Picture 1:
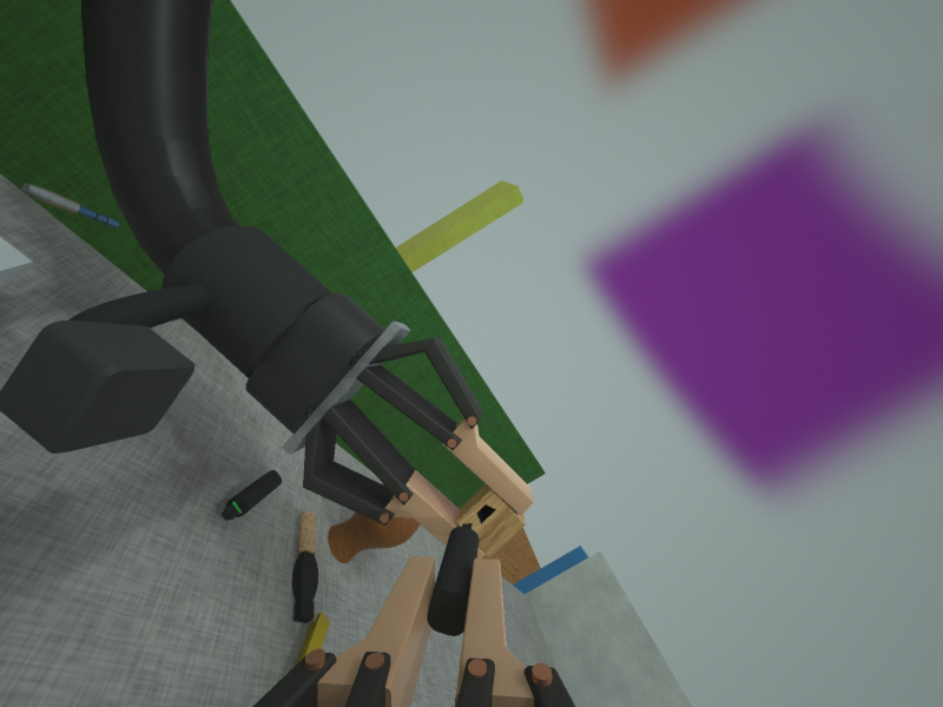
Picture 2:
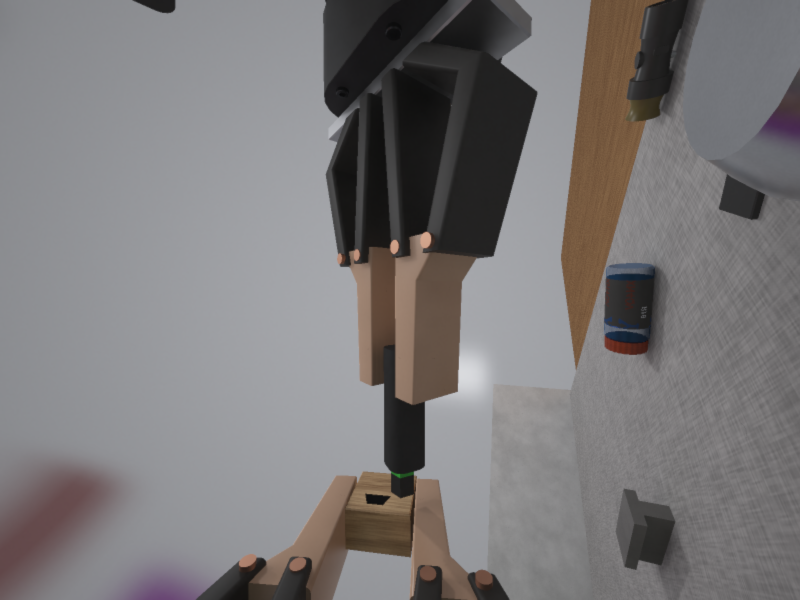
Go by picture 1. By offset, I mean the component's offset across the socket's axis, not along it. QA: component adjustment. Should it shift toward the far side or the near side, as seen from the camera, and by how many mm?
Near side, 8.5 mm

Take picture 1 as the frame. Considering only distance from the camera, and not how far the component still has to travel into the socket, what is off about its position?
It is too far from the camera

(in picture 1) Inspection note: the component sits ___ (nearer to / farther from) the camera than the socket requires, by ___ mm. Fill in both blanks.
Farther from, 8.5 mm

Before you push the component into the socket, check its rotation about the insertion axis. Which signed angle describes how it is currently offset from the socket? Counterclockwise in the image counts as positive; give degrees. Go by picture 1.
+33°

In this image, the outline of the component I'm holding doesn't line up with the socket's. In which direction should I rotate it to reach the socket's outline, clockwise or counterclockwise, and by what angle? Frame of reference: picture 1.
Clockwise, 33°.

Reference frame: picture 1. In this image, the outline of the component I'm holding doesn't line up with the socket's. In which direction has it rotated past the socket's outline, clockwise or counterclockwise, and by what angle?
Counterclockwise, 33°.

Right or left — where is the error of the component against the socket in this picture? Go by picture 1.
Left

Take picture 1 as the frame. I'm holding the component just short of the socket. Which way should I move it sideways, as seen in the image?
Right.
